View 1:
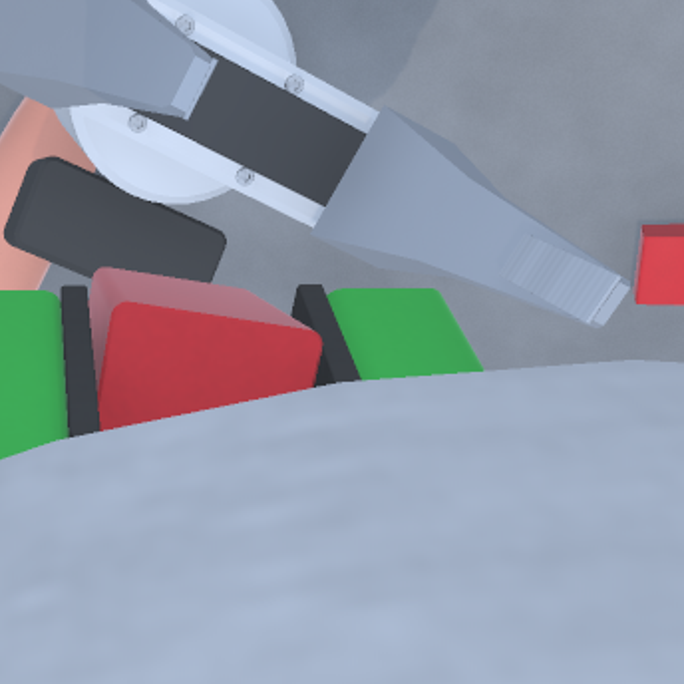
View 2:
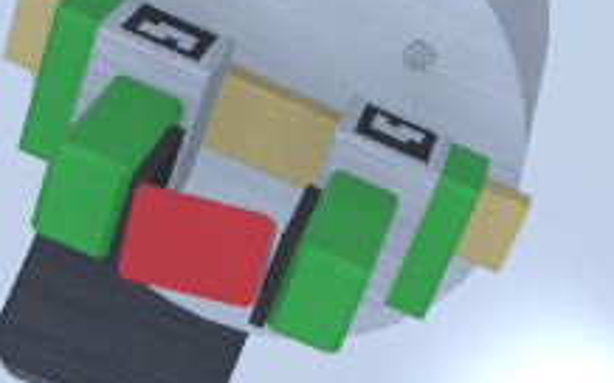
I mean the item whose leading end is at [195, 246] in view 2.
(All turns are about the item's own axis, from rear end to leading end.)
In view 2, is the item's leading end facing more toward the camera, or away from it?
toward
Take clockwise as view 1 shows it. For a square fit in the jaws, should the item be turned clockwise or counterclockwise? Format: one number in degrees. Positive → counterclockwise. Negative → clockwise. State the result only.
9
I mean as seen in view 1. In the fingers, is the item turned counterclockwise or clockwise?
clockwise
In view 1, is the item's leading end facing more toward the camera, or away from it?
away
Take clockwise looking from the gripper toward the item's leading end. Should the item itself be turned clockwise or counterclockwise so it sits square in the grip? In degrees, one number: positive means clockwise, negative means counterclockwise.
-9
